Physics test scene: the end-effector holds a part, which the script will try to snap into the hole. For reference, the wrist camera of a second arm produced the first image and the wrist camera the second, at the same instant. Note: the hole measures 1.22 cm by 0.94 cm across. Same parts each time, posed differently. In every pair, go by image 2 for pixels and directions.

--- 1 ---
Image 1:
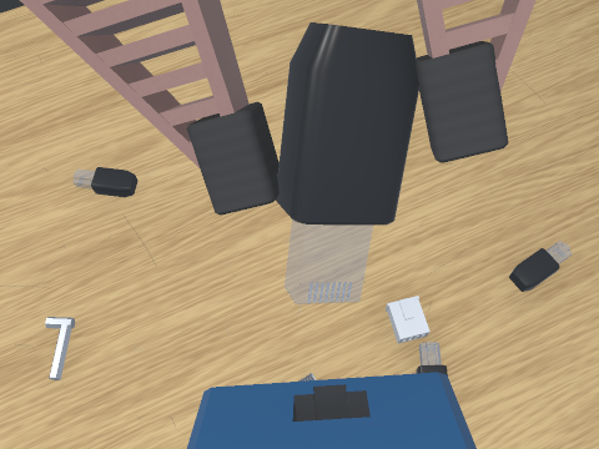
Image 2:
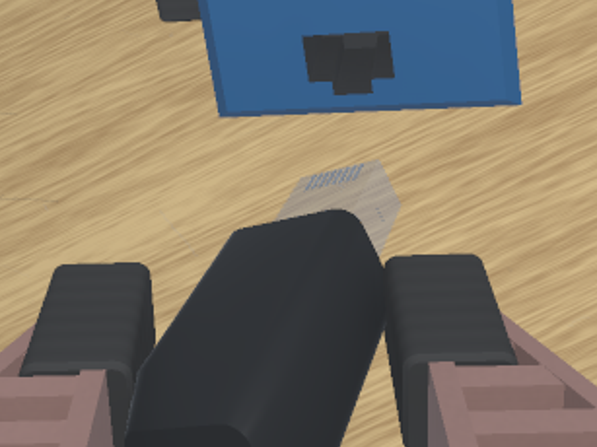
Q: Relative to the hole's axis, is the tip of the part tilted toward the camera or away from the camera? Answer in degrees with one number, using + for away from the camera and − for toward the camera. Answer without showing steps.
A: -3

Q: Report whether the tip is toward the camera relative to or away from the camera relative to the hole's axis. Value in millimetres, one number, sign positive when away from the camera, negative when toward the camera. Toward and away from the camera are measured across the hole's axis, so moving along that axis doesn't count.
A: +11.0
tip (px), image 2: (350, 189)

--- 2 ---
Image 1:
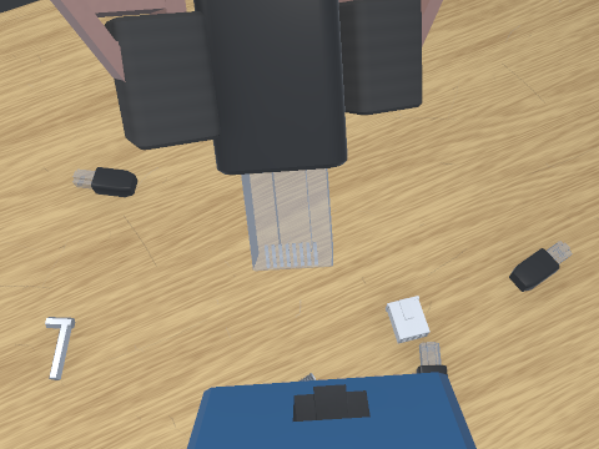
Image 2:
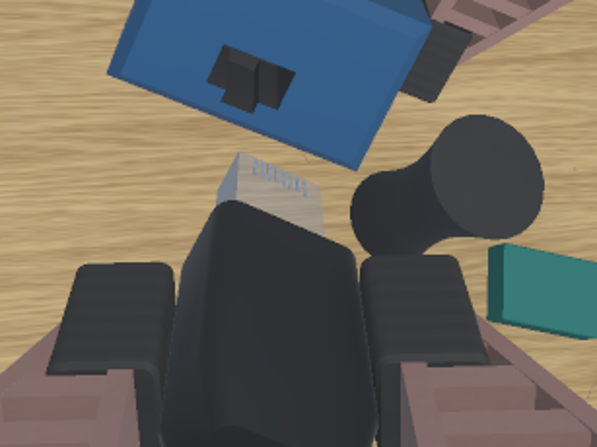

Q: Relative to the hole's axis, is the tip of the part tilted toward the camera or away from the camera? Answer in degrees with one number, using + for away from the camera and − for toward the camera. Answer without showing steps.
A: 0

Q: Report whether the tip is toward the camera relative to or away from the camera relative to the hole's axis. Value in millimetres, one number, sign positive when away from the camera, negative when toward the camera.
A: +2.7
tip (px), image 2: (268, 187)

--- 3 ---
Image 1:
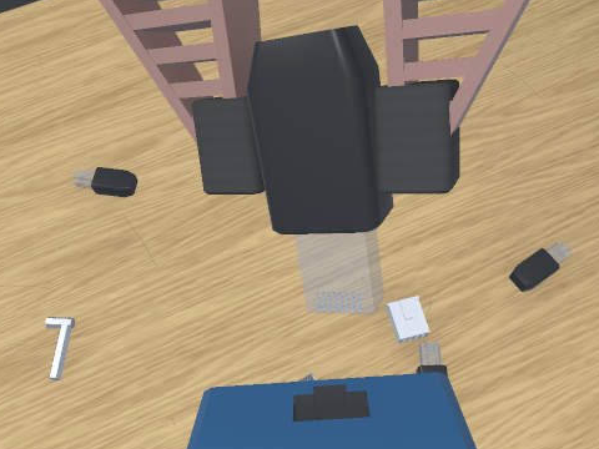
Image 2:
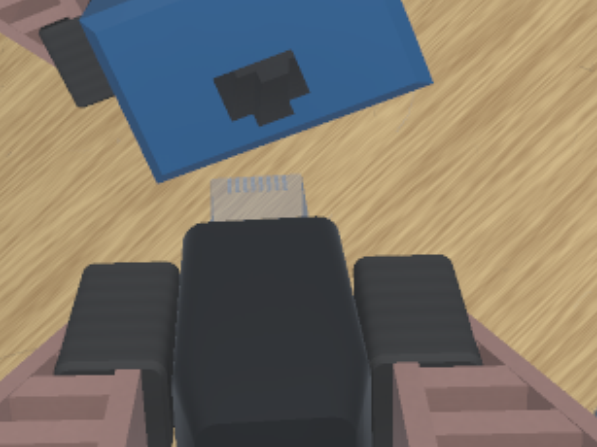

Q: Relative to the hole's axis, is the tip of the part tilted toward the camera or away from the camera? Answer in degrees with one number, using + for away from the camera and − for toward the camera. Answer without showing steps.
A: +2

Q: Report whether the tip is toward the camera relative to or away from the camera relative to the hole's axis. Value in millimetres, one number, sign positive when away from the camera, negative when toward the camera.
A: +9.6
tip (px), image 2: (257, 198)

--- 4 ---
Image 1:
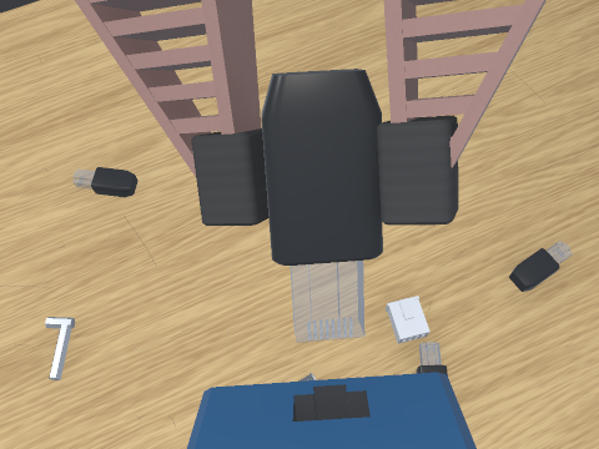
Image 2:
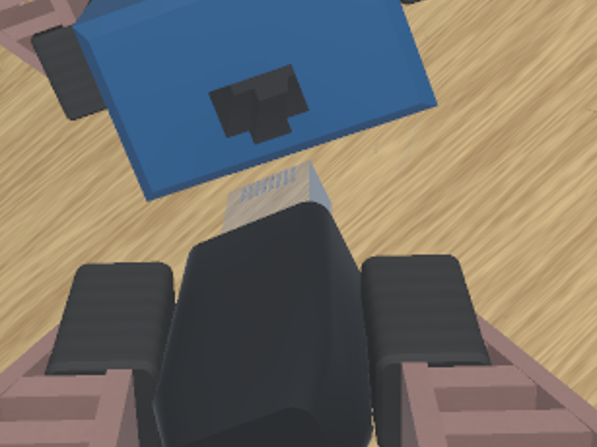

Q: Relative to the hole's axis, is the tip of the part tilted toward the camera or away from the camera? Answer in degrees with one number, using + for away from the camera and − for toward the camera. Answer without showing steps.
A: -2

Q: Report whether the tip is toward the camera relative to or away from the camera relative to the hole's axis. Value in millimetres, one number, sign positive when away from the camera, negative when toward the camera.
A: +9.4
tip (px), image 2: (280, 196)

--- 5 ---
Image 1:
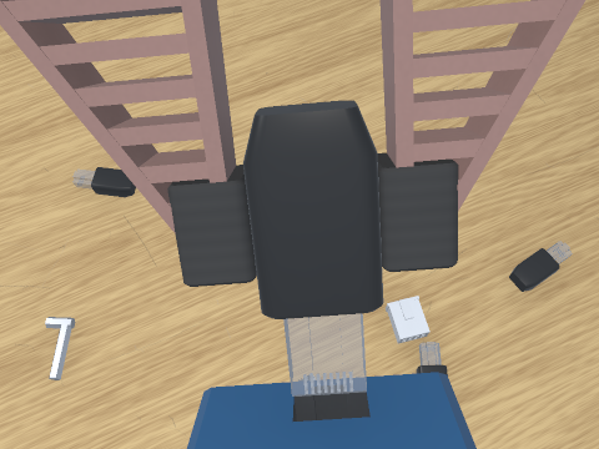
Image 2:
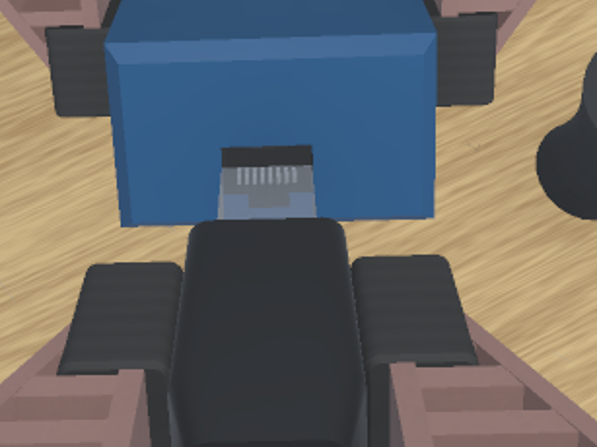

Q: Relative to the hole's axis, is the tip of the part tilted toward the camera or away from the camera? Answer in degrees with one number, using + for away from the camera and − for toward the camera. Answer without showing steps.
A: 0

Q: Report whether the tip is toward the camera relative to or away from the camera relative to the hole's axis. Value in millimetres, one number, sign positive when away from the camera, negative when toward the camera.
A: 0.0
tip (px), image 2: (267, 188)

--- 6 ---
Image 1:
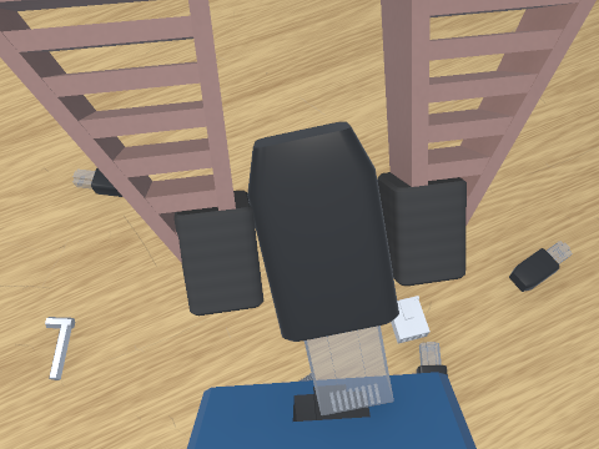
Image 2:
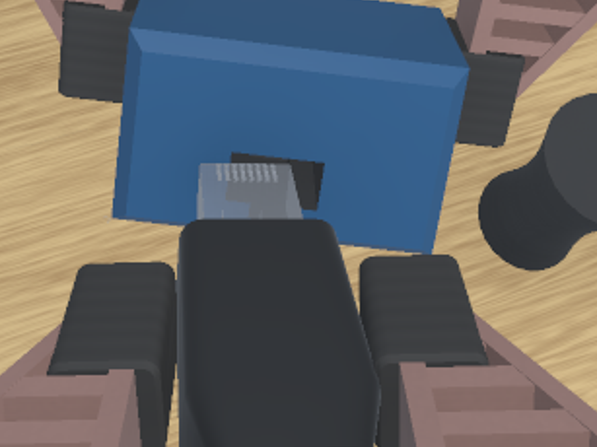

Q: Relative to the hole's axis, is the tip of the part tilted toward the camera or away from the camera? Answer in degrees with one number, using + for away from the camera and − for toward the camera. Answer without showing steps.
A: -2

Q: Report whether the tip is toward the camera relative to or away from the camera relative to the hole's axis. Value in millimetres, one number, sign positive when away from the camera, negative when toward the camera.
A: -0.1
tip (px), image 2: (243, 184)
